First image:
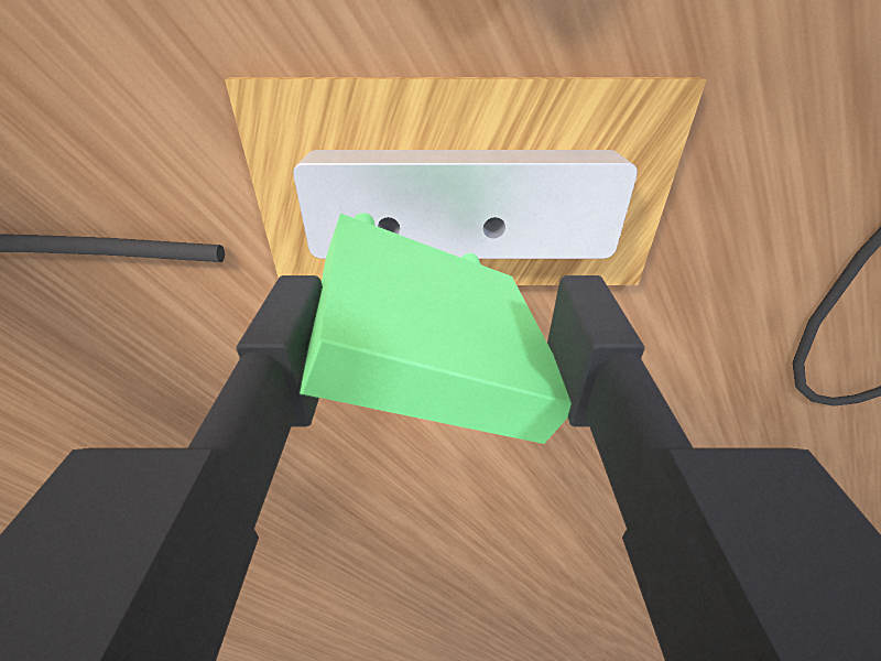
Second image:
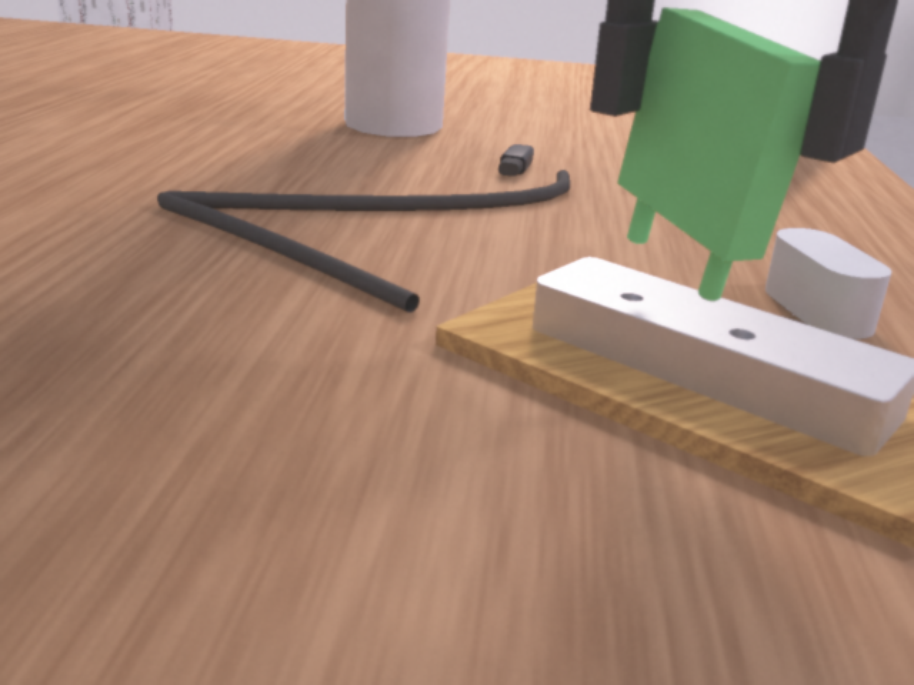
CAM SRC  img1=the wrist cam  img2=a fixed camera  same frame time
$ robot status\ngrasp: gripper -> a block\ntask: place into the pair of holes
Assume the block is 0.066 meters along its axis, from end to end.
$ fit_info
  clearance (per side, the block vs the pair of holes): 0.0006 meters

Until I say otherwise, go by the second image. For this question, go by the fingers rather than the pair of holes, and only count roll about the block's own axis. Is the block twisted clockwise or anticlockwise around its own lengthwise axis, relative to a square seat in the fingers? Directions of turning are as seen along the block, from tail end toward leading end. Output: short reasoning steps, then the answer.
Across its leading end, its midline runs from (662, 268) to (679, 266)
Square in the fingers, that would run from (665, 270) to (675, 264)
So it's rolled about 25° clockwise
Answer: clockwise

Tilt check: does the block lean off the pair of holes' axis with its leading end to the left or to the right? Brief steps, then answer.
Leading end at (670, 267)
50 mm back along its center line: (722, 95)
If it were straight, that would be at (700, 89)
The difference has a component of 22.4 px to the right
At about 3.93 px/mm, that's 22.4 / 3.93 = 5.7 mm
Its tail end leans asin(5.7 / 50) = 7° that way, so its leading end points to the left
Answer: left

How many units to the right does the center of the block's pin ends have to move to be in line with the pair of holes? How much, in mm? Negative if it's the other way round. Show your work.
Leading end at (670, 267), pair of holes at (684, 315)
Gap along the axis ≈ 12.4 mm
Pushed straight in, it lands at (664, 307)
Its miss has a component of 21.9 px to the left
Scale that way ≈ 3.54 px/mm
Offset = 21.9 / 3.54 = 6.2 mm
Answer: +6.2

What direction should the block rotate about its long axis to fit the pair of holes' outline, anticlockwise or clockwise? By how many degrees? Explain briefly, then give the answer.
Across its leading end, its midline runs from (662, 268) to (679, 266)
Matched to the pair of holes, that would run from (665, 270) to (675, 264)
So it's rolled about 25° clockwise
Answer: 25 degrees anticlockwise

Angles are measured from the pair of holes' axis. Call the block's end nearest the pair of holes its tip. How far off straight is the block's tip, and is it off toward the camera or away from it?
4°, away from the camera

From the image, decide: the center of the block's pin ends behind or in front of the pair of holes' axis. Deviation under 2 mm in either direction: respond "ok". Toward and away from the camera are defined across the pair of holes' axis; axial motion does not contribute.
behind
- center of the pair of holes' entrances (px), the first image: (441, 228)
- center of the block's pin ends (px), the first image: (418, 242)
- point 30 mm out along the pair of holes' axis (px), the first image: (441, 272)
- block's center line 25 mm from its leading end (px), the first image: (427, 284)
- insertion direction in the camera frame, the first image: [0.00, -0.60, 0.80]
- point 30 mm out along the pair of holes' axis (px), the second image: (702, 214)
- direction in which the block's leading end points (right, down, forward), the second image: [-0.15, 0.85, 0.50]
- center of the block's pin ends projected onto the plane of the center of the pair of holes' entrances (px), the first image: (420, 226)
